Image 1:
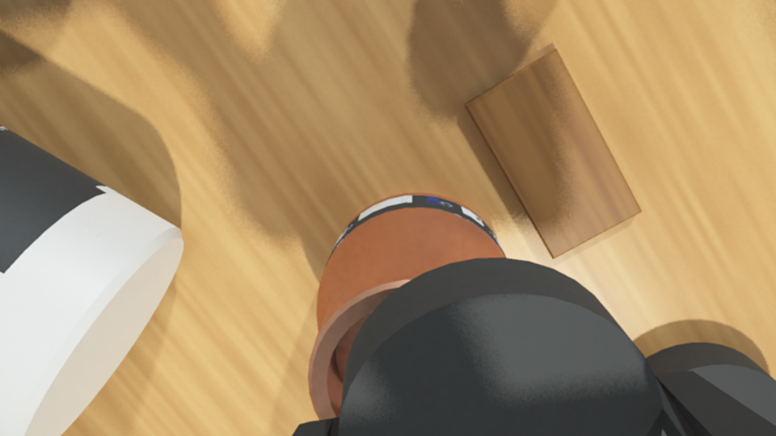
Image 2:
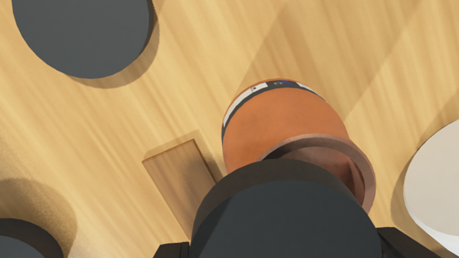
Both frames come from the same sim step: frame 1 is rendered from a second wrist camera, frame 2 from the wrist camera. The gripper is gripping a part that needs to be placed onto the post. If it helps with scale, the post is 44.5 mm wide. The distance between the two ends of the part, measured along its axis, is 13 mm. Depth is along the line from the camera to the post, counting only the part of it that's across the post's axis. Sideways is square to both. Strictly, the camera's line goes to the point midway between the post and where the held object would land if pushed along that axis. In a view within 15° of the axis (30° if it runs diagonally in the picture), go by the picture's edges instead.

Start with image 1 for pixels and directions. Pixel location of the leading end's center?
[485, 387]

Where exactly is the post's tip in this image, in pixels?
[418, 385]

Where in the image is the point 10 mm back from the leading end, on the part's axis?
[496, 425]

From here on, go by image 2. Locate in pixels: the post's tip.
[309, 198]

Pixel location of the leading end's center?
[277, 236]

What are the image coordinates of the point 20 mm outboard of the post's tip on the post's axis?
[330, 240]

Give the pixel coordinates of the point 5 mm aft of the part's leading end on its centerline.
[279, 247]

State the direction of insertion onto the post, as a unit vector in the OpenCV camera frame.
[-0.06, -0.36, 0.93]

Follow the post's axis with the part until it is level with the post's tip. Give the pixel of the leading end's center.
[270, 213]

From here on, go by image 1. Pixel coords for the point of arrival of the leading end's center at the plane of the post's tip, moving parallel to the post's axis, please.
[478, 355]

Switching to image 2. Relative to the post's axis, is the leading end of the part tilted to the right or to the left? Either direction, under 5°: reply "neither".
neither

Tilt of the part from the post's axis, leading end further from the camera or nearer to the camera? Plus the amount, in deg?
further, 4.5°

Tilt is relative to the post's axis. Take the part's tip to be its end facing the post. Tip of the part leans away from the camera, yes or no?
Yes

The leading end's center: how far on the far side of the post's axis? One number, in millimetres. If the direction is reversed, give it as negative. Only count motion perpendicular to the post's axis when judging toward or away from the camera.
0
